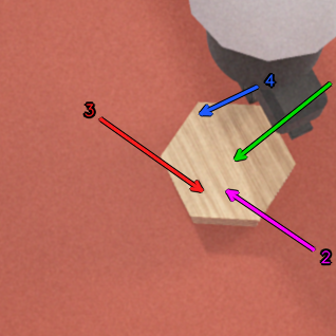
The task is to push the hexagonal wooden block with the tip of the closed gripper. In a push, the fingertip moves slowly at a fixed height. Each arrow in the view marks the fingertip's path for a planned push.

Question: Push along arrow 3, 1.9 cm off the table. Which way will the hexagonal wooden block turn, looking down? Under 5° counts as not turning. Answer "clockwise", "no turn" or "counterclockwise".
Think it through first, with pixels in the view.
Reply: The push goes from (100, 119) to (201, 190).
In the view, it goes mostly right.
The center of mass is at (227, 166).
The push's line passes below the center of mass.
Pushing right, below the center of mass, turns it counterclockwise.
Answer: counterclockwise
